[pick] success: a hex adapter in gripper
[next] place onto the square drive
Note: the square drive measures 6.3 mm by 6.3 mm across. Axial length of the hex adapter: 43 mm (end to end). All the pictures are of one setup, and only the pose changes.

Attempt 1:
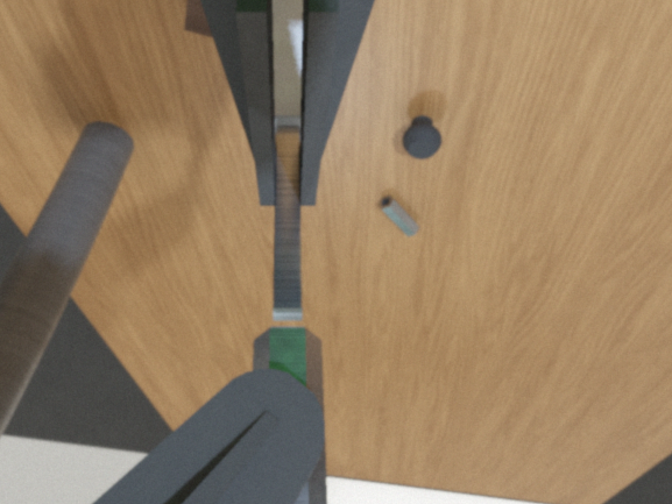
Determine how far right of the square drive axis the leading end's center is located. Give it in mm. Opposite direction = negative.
0.0
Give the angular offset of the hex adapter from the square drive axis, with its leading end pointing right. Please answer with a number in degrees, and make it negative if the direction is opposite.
0
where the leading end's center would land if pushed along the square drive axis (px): [287, 314]
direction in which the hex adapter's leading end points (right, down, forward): [0.00, -0.79, 0.61]

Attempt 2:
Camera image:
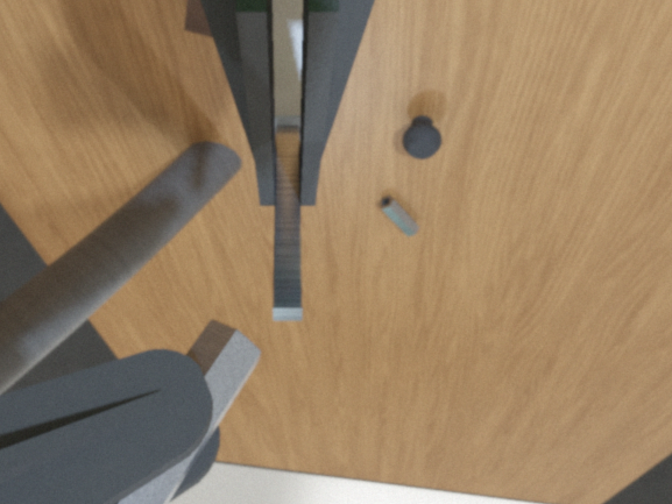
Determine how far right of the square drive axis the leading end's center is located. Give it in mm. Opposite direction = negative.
-10.9
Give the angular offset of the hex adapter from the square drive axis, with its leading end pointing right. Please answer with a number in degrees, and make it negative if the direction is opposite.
31
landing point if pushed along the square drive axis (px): [237, 314]
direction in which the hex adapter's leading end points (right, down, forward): [0.51, -0.69, 0.50]
